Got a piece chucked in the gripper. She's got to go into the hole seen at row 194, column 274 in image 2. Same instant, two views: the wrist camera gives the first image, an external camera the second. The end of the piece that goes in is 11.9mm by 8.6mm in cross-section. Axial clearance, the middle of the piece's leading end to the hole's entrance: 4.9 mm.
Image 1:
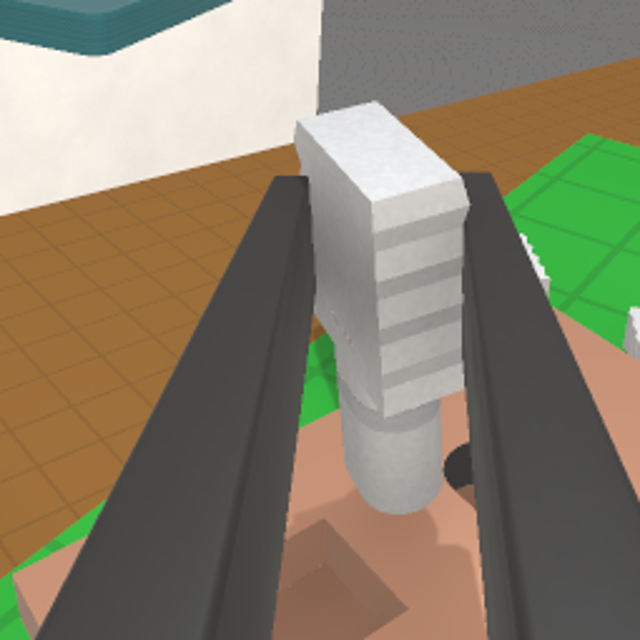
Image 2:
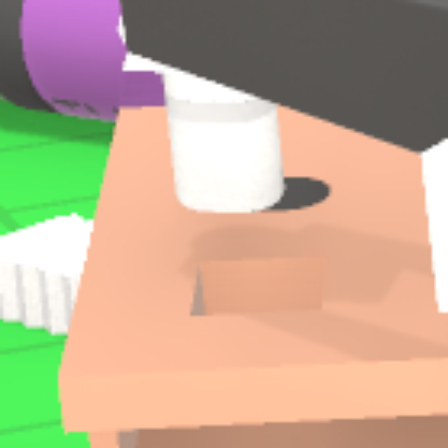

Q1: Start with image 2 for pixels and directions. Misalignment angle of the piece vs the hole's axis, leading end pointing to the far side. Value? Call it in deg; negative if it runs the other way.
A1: 3

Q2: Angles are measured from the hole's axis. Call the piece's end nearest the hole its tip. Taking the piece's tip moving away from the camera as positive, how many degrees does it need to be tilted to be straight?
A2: -3°

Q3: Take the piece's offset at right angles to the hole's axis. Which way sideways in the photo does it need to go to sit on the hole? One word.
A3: right

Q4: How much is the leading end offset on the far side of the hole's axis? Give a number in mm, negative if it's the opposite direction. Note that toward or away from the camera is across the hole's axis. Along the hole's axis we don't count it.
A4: -10.9

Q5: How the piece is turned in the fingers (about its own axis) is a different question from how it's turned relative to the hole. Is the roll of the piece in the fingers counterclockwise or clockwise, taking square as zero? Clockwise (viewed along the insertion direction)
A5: Counterclockwise

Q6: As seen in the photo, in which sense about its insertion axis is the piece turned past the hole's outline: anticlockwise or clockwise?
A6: clockwise

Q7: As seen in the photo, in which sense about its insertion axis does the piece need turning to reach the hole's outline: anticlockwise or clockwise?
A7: anticlockwise
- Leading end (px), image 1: (393, 472)
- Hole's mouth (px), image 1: (496, 479)
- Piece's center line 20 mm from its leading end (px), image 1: (383, 311)
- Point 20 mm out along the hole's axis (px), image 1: (504, 324)
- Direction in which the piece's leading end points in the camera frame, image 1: [0.04, 0.90, 0.43]
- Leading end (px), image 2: (230, 195)
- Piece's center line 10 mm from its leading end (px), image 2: (221, 111)
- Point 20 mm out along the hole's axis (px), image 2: (258, 24)
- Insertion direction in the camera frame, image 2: [0.06, 0.86, 0.50]
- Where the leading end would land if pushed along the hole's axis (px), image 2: (234, 236)
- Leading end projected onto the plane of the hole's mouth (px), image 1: (393, 508)
